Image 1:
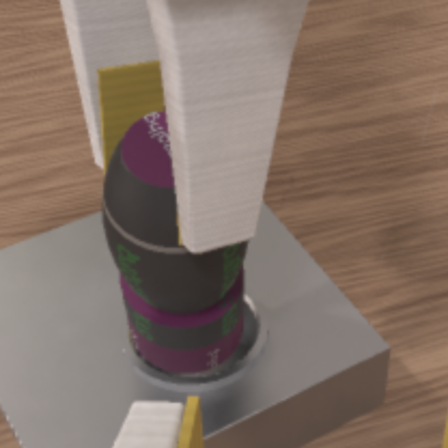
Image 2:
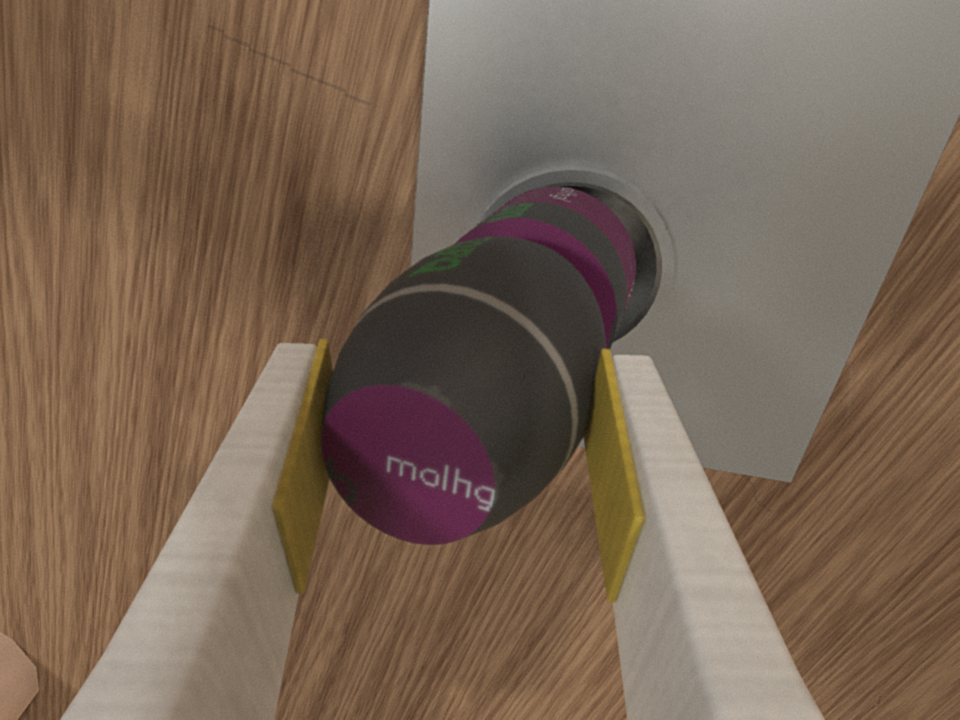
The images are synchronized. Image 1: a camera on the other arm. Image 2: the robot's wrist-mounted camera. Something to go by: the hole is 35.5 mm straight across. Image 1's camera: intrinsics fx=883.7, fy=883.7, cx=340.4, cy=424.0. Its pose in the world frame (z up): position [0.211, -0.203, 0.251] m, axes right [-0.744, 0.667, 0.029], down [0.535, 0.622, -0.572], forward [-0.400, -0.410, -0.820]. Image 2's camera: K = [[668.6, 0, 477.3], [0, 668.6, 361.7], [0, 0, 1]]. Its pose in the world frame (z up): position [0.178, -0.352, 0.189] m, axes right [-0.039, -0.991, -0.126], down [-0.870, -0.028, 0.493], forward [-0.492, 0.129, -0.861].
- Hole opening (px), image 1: (194, 326)
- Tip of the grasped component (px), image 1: (187, 326)
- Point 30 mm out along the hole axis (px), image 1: (182, 249)
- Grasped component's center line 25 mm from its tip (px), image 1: (182, 276)
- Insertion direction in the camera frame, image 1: [-0.03, 0.57, 0.82]
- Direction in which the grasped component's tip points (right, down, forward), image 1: [-0.11, 0.40, 0.91]
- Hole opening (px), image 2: (568, 273)
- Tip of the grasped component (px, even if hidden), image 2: (556, 265)
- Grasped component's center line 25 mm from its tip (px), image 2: (523, 309)
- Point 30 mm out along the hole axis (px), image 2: (566, 341)
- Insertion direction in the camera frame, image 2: [0.13, -0.49, 0.86]
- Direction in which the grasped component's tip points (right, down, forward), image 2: [0.32, -0.42, 0.85]
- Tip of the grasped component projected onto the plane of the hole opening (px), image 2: (557, 256)
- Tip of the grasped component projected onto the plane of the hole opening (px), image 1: (189, 337)
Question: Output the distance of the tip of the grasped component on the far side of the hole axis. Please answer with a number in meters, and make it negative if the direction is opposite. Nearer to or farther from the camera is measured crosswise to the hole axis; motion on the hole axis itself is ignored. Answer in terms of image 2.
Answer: -0.0036
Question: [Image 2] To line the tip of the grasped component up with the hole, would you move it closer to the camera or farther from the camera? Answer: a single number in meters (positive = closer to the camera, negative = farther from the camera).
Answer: -0.0036
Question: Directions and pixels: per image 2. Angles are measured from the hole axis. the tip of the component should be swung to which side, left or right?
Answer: left
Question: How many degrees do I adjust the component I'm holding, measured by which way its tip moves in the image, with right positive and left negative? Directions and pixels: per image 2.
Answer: -11.4°
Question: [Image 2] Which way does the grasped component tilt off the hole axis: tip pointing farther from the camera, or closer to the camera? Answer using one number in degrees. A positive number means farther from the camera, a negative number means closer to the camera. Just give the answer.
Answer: 3.6
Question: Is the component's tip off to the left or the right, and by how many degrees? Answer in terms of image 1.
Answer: The left, 2.3°
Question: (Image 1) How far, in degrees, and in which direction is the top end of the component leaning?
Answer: 2.3° to the right
